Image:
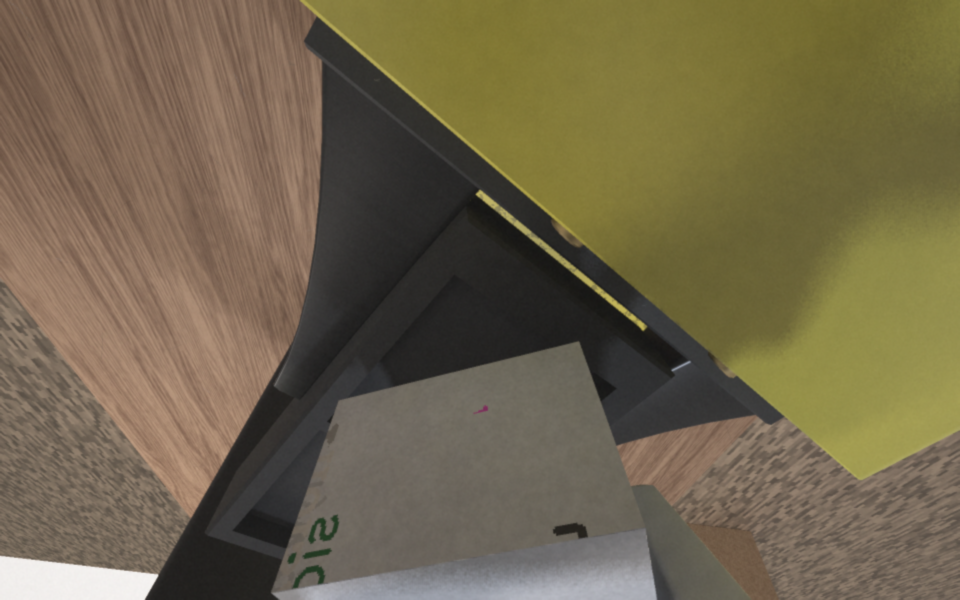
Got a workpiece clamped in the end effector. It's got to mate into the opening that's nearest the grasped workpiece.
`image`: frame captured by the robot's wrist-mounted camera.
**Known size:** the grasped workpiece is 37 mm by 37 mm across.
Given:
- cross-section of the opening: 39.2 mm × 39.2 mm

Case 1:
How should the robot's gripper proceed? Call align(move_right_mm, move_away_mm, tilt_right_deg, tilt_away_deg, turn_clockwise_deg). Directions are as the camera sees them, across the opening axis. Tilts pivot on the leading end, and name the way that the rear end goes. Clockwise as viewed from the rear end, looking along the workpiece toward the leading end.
align(-2.3, -0.9, 3, -3, -33)

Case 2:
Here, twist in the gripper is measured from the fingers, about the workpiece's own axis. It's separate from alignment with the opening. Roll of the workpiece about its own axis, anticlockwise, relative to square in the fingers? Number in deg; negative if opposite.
12.2
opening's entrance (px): (472, 405)
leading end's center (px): (489, 449)
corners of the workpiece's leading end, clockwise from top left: (338, 400), (578, 341), (611, 488), (426, 524)
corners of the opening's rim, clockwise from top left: (454, 274), (617, 388), (484, 496), (326, 421)
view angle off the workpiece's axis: 52.8°
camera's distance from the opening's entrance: 8.1 cm
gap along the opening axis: 10 mm
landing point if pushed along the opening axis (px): (484, 407)
